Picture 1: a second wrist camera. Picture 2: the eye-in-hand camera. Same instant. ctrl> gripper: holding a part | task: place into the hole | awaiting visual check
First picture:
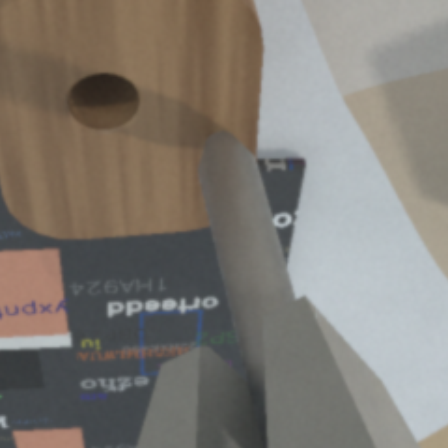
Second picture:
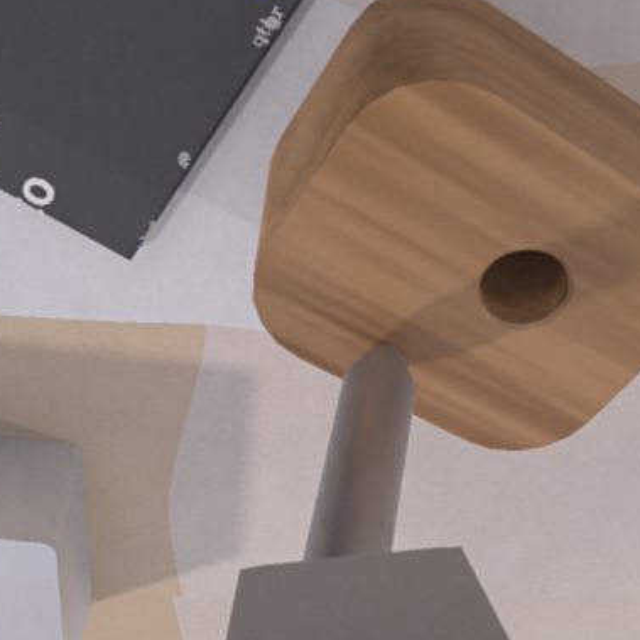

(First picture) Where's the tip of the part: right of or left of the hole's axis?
right
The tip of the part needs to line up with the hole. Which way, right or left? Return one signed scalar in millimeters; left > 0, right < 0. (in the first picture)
13.5
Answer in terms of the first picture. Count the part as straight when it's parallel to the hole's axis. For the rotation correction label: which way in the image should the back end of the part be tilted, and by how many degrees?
Left, 4°
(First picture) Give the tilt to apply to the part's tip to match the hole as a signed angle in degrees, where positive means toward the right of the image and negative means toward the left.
+4°
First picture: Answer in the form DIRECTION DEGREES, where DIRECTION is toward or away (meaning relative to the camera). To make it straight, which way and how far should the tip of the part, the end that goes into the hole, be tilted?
away 6
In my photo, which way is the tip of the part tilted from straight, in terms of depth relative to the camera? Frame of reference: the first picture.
Toward the camera
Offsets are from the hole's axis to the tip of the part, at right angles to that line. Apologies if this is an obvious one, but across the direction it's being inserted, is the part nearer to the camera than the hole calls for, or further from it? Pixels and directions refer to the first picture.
further
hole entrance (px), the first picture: (103, 104)
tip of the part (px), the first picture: (220, 141)
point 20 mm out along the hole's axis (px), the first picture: (107, 228)
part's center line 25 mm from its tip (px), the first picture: (264, 311)
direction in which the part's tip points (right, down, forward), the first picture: [-0.23, -0.79, 0.57]
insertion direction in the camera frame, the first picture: [-0.17, -0.73, 0.66]
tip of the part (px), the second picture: (384, 359)
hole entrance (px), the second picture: (524, 290)
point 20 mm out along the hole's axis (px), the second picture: (548, 431)
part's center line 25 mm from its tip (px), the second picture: (349, 547)
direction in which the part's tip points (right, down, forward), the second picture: [0.13, -0.68, 0.72]
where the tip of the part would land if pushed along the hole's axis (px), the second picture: (384, 357)
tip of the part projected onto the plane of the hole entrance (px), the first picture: (220, 139)
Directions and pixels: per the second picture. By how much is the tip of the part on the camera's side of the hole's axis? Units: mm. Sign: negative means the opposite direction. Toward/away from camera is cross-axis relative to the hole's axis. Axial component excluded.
-6.5
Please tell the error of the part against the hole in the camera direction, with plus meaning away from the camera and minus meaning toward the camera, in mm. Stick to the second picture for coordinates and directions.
+6.5 mm
